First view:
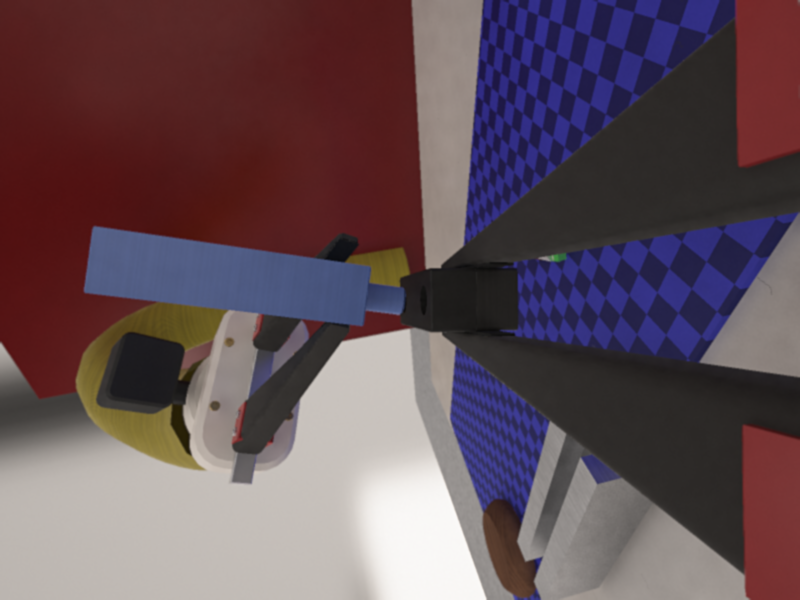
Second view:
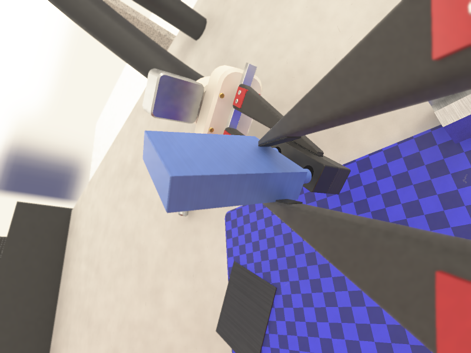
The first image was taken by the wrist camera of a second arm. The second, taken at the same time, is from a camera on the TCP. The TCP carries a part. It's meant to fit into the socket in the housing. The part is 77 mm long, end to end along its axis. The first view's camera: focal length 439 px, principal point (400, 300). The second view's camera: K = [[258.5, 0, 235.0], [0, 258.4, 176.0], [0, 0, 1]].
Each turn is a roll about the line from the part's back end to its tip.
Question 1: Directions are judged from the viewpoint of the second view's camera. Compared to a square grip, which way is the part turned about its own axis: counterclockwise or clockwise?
clockwise
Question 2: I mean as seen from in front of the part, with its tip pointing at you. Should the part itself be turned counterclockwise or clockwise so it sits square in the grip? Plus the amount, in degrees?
clockwise, 27.4°
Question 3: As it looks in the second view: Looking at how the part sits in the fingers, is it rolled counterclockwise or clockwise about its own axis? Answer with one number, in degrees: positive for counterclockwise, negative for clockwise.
-27.4
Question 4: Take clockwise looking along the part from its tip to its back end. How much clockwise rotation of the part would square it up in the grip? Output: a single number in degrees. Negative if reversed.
27.4
